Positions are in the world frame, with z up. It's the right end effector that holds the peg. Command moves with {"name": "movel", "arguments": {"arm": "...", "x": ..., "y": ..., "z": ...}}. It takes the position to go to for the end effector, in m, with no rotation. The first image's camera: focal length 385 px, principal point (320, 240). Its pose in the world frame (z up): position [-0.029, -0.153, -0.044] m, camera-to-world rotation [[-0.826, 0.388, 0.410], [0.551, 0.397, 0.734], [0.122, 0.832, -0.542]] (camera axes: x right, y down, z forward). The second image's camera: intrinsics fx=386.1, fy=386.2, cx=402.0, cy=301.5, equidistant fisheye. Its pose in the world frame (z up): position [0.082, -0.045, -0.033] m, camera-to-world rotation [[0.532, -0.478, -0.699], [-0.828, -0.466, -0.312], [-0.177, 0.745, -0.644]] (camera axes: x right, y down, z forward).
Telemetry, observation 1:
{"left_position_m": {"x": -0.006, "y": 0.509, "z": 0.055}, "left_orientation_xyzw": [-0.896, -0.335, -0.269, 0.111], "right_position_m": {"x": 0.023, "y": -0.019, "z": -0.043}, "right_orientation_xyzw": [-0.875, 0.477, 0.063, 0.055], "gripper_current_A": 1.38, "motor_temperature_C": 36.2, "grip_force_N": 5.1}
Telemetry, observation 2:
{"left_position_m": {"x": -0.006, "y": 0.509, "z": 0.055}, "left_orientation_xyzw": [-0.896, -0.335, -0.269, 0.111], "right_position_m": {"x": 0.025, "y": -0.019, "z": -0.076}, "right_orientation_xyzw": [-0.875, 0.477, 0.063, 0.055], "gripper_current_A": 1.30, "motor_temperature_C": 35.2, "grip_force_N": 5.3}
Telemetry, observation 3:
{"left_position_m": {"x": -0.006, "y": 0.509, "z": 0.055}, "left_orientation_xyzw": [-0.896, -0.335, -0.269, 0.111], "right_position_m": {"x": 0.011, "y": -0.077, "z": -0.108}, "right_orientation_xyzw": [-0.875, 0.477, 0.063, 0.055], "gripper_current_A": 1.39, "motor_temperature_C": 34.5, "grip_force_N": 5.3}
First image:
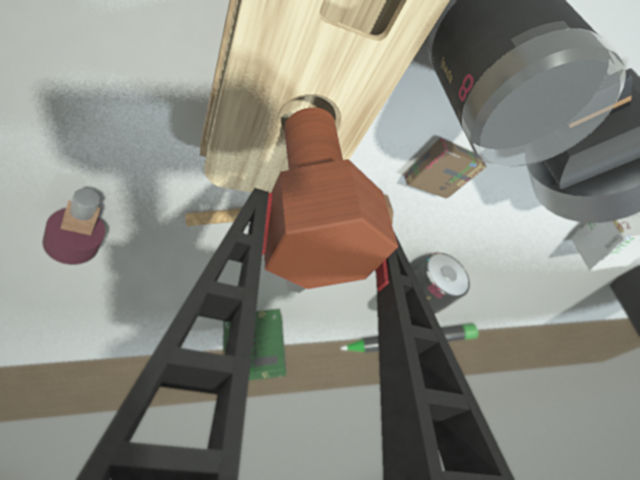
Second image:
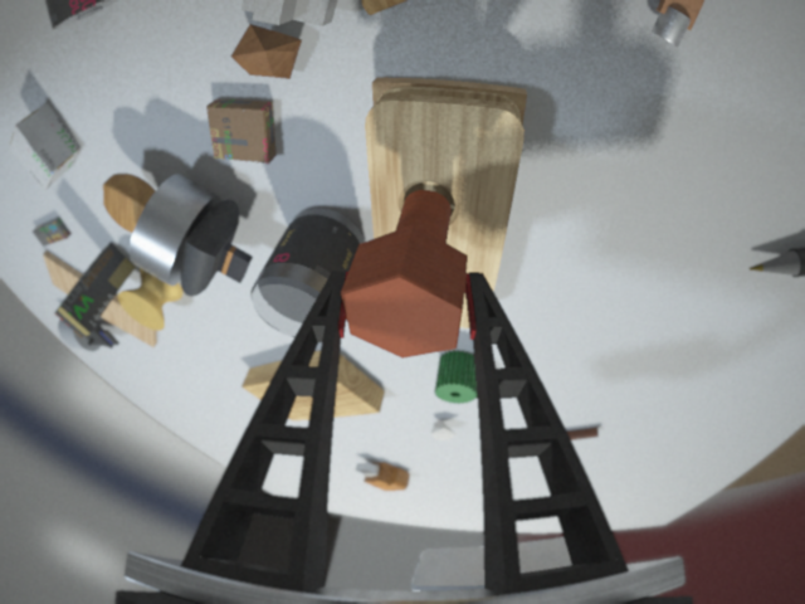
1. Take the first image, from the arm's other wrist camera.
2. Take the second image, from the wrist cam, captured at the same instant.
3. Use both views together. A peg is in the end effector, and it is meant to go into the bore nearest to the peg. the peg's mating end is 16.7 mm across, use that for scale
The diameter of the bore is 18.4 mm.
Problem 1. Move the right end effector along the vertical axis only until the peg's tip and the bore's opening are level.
{"name": "movel", "arguments": {"arm": "right", "x": 0.011, "y": -0.077, "z": -0.110}}
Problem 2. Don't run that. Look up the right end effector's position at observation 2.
{"x": 0.025, "y": -0.019, "z": -0.076}
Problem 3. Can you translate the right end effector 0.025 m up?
{"name": "movel", "arguments": {"arm": "right", "x": 0.011, "y": -0.077, "z": -0.083}}
